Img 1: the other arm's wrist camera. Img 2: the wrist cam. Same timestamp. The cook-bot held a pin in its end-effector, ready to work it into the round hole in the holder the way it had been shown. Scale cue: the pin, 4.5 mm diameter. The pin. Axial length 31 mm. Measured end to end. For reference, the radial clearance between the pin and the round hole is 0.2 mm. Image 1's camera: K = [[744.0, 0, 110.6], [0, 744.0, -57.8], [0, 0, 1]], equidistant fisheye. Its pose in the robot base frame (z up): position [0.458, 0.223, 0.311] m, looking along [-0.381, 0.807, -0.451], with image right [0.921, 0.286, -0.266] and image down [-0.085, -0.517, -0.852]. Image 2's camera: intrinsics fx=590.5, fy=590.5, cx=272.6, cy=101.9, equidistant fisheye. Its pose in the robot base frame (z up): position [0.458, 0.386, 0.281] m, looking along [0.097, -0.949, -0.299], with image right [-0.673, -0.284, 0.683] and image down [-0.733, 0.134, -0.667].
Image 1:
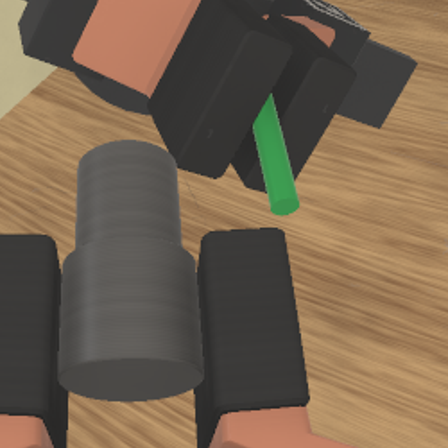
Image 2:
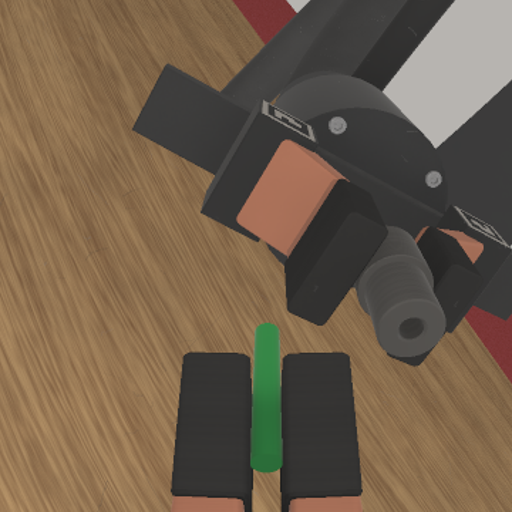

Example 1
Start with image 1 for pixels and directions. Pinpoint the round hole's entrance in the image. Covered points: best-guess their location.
(127,167)
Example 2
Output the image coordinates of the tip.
(285,207)
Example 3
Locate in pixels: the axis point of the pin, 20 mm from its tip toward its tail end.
(263,112)
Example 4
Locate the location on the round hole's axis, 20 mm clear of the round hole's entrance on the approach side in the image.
(124,62)
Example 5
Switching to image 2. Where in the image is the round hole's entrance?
(412,329)
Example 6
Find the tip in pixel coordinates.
(267,332)
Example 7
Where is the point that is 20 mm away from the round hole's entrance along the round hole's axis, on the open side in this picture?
(437,396)
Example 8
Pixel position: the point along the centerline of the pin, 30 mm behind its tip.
(266,456)
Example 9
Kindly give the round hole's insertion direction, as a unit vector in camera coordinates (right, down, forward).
[-0.01, -0.21, 0.98]
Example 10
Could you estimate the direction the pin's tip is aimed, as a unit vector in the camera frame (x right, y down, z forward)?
[0.00, -0.27, 0.96]
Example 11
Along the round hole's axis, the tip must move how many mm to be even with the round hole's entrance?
0 mm
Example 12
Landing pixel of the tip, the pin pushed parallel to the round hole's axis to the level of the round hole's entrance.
(267,331)
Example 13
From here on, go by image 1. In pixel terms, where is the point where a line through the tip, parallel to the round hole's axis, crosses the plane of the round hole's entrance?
(285,208)
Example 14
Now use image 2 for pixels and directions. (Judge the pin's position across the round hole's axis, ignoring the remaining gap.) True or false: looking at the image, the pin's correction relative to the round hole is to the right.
True
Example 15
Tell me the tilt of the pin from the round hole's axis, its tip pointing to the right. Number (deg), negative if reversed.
1
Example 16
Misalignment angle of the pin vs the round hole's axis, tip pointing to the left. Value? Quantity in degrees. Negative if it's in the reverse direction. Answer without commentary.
-1
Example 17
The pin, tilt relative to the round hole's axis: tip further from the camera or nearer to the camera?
nearer
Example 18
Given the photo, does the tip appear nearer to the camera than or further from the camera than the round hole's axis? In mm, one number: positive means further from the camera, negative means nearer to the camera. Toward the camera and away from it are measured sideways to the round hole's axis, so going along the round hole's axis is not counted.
-6
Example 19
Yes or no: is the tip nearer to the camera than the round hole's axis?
yes
